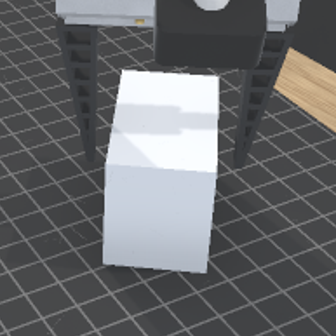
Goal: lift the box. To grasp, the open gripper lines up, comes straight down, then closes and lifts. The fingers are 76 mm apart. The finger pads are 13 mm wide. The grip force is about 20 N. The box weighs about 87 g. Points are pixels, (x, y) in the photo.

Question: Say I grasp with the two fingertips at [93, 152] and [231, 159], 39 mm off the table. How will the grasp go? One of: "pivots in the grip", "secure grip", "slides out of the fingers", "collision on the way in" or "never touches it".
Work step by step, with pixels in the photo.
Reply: Way in: clear.
The fingers overlap it by 27 mm from their tips.
Width at the pads: 55 mm
Once gripped, the pads press on it head-on.
Weight: about 87 g
Center of mass: [162, 167], 3 mm horizontally from the middle of where it's gripped
The pads can hold that.
Answer: secure grip
